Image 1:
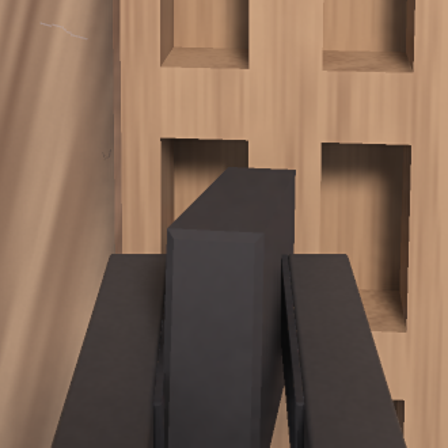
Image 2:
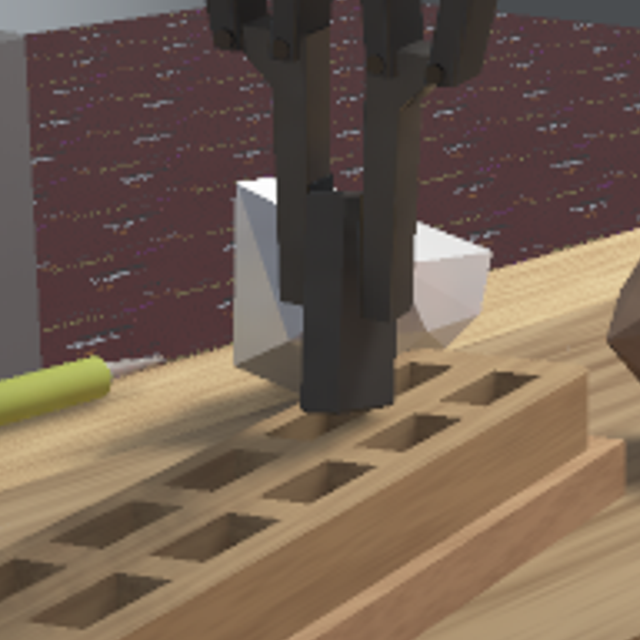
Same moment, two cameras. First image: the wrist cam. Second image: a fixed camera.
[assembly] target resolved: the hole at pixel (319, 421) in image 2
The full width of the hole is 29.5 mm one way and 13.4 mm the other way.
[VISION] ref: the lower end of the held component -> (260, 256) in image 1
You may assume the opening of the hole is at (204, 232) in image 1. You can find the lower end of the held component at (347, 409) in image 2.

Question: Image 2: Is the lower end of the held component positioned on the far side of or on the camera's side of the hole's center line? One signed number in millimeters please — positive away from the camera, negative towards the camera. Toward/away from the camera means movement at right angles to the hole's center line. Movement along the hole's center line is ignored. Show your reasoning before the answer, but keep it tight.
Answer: Image 2: tip at (347, 409), hole at (319, 421)
Image 1: tip at (260, 256), hole at (204, 232)
Let g be the gap along the axis, d the offset away from image 2's camera, and s the offset to the right in image 2
s ≈ 6.8 mm
In image 2 it looks 2.4 mm out along the axis: 0.96 g + 0.28 d = 2.4
In image 1 it looks 0.9 mm out along the axis: 0.38 g - 0.63 d - 0.67 s = 0.9
Solving: g = 4.3 mm, d = -6.1 mm
=> -6.1
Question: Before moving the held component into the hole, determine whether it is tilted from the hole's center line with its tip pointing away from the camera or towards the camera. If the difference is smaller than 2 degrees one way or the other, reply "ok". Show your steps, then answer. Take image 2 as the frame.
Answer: If it were straight, the held component would be seen about 74° from end-on
It's seen about 85° from end-on
Its tail end leans 85 - 74 = 11° away from the camera, so its tip points towards the camera
=> towards
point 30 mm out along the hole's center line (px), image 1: (178, 322)
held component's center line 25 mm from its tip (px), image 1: (241, 297)
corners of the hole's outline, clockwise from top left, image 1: (160, 137), (248, 140), (247, 325), (161, 321)
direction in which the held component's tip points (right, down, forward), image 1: [0.13, 0.06, 0.99]
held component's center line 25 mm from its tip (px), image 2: (351, 304)
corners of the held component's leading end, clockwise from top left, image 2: (305, 412), (358, 405), (389, 407), (336, 415)
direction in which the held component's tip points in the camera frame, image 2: [-0.03, 1.00, -0.01]
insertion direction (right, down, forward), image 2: [-0.01, 0.98, 0.19]
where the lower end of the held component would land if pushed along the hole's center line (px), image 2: (348, 427)
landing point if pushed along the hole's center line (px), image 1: (262, 245)
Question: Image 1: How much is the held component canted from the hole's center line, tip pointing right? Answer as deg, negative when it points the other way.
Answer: 4
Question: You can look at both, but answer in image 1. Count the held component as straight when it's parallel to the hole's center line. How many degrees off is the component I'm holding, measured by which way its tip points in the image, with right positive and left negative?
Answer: 4°
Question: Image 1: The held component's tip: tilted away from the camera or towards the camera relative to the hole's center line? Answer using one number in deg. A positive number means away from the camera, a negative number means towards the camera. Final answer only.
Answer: 10
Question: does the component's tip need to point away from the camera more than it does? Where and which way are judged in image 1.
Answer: no
